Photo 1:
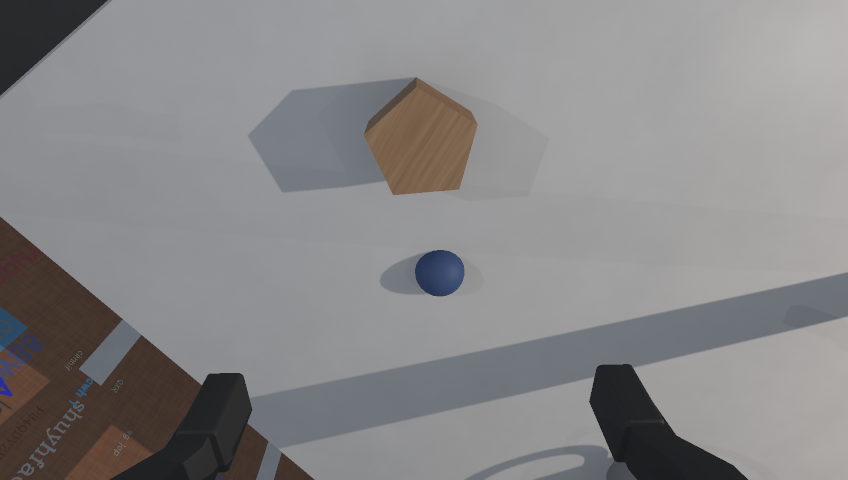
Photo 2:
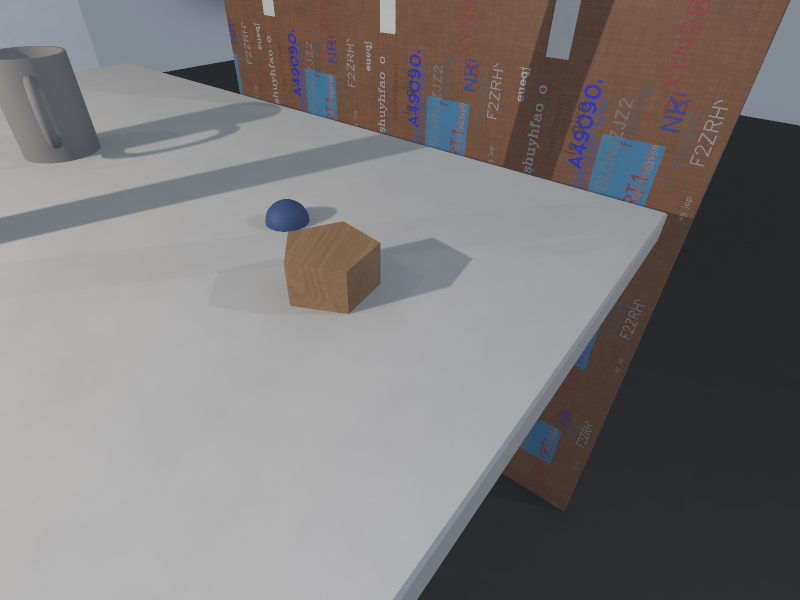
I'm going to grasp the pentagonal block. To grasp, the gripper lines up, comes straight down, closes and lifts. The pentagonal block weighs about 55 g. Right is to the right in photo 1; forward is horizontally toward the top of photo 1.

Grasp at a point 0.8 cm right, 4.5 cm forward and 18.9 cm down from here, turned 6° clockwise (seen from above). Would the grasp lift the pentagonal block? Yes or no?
No
